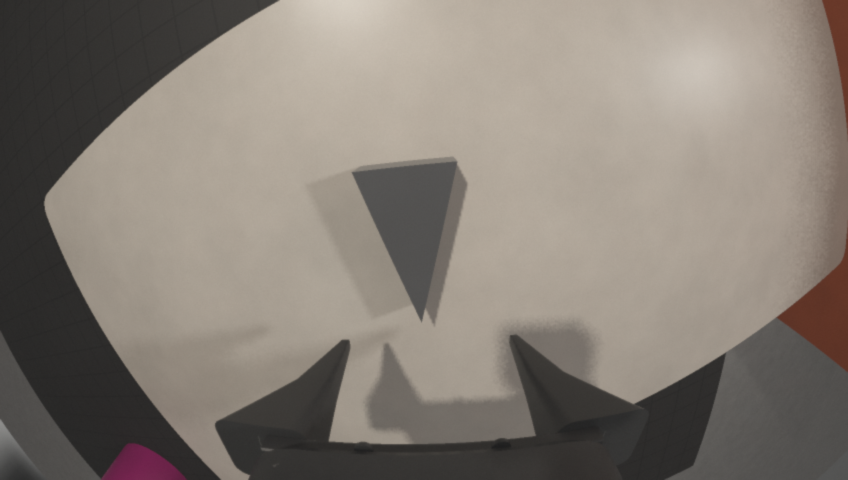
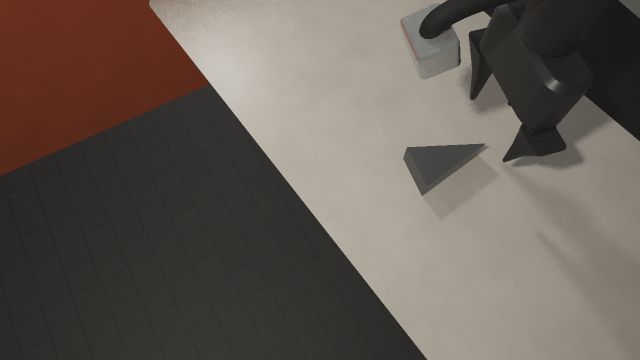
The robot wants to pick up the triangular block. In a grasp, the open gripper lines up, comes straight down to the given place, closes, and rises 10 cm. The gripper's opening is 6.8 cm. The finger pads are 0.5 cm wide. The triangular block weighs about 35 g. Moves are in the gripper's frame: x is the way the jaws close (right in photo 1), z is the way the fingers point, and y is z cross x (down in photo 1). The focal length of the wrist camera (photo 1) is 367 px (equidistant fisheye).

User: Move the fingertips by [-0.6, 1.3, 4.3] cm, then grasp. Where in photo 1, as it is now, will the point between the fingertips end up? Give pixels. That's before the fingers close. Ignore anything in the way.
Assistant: [417, 318]

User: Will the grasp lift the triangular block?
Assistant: No.

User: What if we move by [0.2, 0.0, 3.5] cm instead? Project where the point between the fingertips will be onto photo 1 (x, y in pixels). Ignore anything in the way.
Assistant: [432, 304]

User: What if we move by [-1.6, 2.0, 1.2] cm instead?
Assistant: [396, 363]

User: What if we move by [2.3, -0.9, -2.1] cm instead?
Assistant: [492, 353]

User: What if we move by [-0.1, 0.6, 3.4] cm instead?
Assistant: [427, 315]

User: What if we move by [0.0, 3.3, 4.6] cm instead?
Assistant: [429, 345]

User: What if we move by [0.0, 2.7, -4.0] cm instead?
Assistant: [432, 458]

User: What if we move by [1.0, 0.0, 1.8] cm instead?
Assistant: [451, 321]

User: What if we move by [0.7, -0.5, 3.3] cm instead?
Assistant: [442, 296]
